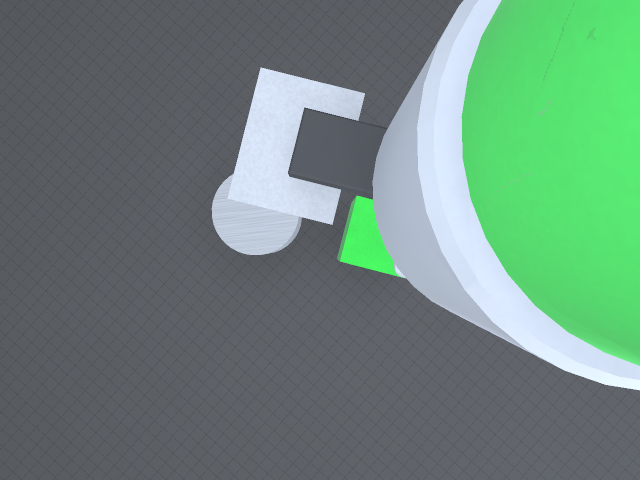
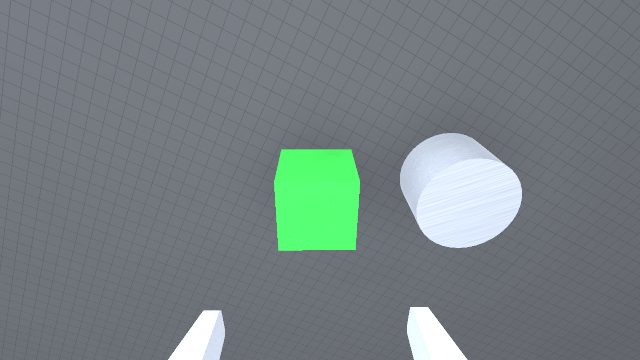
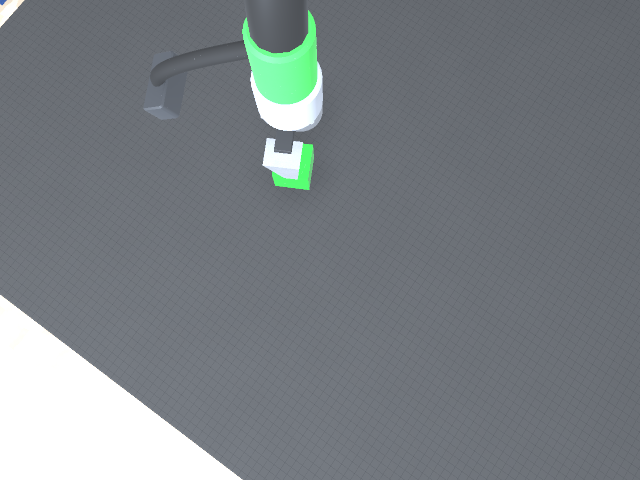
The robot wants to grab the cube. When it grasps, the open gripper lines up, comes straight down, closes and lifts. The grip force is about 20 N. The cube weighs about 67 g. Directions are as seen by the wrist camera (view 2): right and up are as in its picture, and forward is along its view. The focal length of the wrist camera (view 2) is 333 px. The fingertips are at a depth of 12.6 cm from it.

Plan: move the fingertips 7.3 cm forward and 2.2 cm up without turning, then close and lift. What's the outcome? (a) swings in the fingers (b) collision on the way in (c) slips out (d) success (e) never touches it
d
